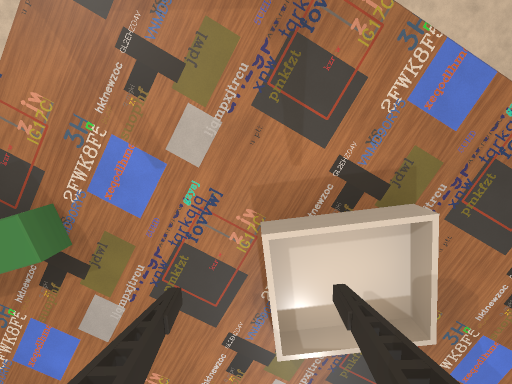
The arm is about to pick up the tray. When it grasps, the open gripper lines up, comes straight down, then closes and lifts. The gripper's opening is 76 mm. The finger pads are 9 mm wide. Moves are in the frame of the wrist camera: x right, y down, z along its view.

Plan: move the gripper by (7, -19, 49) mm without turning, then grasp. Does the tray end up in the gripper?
Yes.

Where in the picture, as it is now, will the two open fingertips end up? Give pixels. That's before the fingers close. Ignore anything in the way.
(212, 239) and (320, 237)
